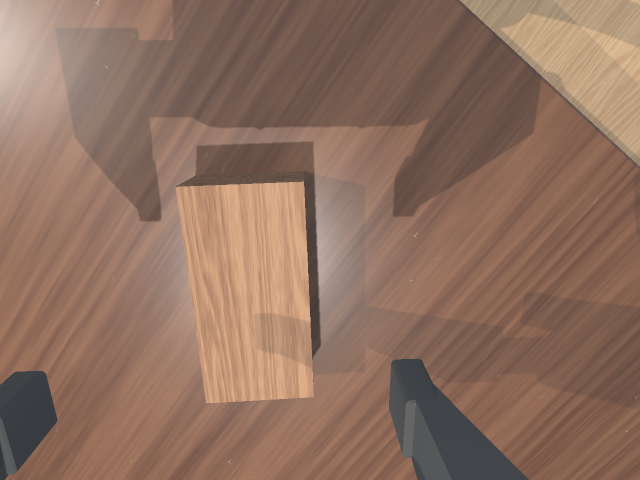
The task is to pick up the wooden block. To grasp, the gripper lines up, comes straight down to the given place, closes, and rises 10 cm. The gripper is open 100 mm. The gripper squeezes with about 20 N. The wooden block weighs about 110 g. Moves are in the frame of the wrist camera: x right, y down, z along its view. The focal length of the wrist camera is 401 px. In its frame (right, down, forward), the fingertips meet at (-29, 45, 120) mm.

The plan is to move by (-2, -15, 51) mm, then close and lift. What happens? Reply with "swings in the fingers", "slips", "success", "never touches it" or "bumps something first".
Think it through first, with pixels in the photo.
Open fingertips: (128, 314) and (363, 307)
Their height above the table: 45 mm
Way in: clear.
Between the pads: nothing. They close 12 mm short of it.
Answer: never touches it
